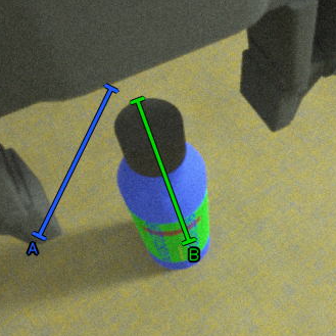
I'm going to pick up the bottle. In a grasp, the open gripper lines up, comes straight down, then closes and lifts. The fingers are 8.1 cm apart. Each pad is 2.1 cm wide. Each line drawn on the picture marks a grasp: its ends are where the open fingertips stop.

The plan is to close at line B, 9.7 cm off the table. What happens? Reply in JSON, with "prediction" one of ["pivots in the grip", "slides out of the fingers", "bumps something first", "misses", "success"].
{"prediction": "success"}
